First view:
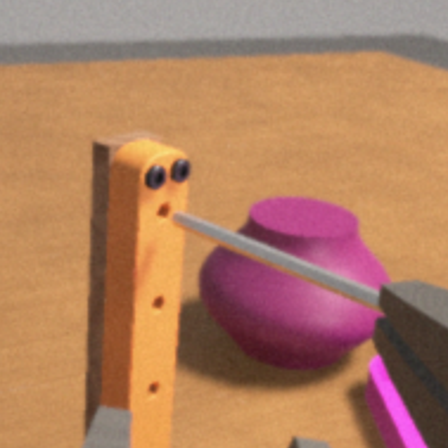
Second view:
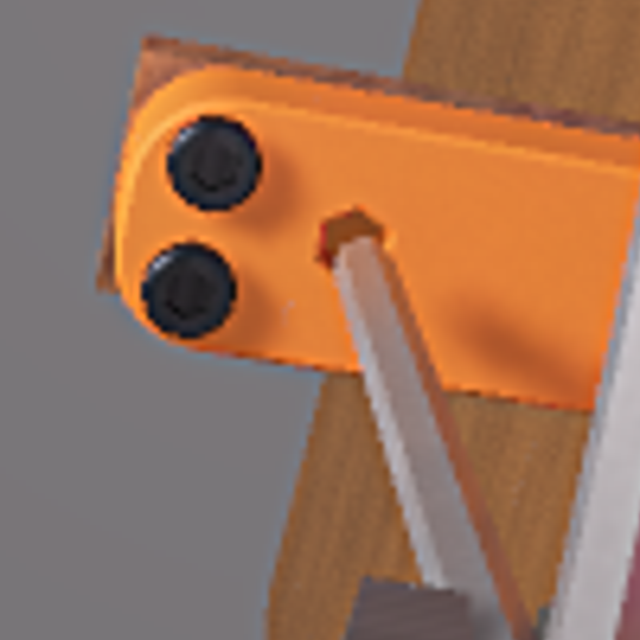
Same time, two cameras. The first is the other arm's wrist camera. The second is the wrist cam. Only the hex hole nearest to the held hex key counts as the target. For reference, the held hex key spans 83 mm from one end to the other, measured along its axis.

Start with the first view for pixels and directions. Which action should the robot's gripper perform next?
It's lined up and straight, so push it straight in.
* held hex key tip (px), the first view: (175, 217)
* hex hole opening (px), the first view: (164, 212)
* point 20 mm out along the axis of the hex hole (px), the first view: (223, 236)
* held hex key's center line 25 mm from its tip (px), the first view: (253, 249)
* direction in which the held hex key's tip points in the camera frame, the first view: [-0.74, -0.27, 0.62]
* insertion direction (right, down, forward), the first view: [-0.73, -0.27, 0.62]
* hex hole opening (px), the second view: (354, 246)
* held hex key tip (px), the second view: (362, 263)
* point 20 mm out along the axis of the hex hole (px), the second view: (381, 333)
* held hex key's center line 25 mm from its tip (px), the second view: (401, 378)
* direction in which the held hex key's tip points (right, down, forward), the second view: [-0.12, -0.10, 0.99]
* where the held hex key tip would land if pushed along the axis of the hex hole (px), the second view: (357, 247)
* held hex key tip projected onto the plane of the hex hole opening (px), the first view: (164, 212)
